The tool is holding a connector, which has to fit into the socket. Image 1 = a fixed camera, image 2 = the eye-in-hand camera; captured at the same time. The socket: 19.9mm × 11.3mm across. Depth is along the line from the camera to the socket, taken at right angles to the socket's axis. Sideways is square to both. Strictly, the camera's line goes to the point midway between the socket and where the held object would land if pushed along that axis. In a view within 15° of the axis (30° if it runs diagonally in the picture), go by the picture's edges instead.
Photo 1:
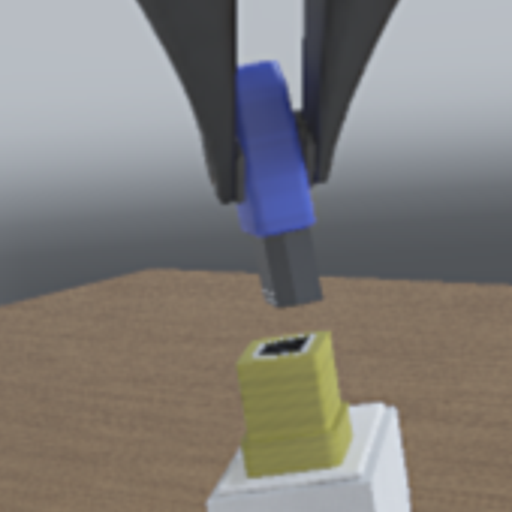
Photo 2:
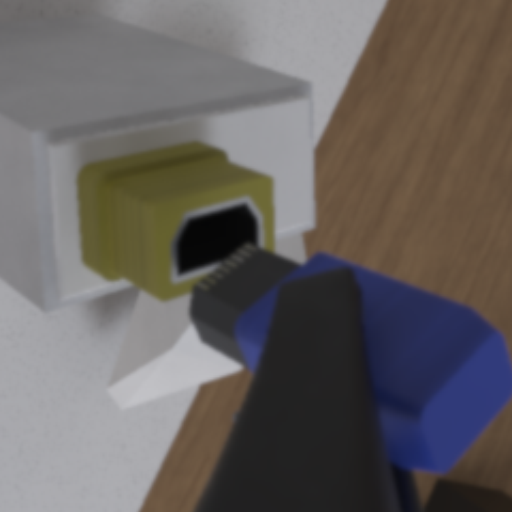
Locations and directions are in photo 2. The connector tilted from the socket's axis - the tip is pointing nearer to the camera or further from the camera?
Further
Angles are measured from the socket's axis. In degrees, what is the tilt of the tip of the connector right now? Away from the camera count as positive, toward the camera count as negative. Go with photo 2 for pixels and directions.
+2°
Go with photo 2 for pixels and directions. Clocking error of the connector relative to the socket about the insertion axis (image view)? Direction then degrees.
CCW 21 deg
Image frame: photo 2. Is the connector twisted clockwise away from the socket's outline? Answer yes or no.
No
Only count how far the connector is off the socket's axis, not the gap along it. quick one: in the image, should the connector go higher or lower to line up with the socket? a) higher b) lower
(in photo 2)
a
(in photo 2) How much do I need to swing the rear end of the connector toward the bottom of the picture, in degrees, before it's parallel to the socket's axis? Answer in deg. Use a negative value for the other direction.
2
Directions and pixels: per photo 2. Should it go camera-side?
No.
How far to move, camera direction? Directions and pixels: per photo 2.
2 mm away from the camera.
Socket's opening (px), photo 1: (283, 346)
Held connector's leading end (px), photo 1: (292, 300)
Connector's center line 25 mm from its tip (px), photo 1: (272, 199)
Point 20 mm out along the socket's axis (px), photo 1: (270, 267)
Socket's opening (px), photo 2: (218, 236)
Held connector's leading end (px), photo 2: (230, 286)
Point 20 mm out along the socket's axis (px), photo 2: (281, 265)
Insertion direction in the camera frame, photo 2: [-0.67, -0.14, 0.73]
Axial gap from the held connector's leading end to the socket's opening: 12 mm
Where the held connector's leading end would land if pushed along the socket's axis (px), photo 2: (194, 267)
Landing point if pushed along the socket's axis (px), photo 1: (300, 349)
